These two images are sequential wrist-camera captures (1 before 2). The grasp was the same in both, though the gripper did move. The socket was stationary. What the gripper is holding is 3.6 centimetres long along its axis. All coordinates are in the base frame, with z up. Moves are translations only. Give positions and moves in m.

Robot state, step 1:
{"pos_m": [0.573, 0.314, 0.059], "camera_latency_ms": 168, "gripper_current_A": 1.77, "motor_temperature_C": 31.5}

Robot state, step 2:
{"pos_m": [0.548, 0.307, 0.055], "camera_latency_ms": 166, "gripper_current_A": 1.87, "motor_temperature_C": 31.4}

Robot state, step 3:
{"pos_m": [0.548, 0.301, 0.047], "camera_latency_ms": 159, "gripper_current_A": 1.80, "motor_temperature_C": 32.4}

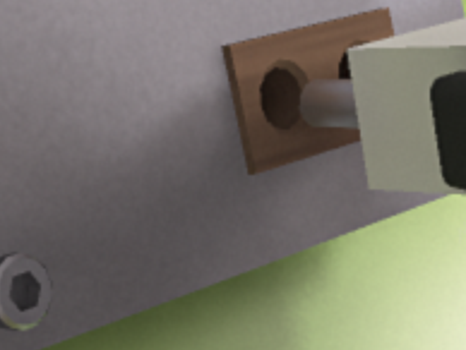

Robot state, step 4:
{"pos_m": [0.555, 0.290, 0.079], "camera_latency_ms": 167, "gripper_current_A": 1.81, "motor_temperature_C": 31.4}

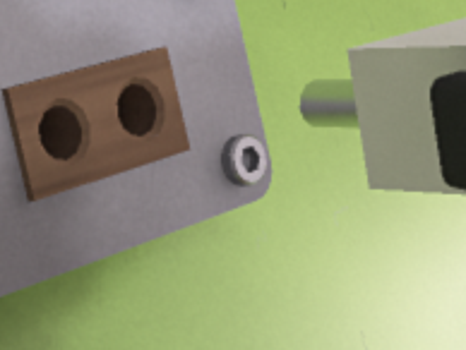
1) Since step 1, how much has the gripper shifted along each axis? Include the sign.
[-0.018, -0.024, 0.020]
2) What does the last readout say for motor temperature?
31.4 C
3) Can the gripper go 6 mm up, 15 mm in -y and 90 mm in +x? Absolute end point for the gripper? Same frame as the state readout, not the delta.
[0.645, 0.275, 0.085]
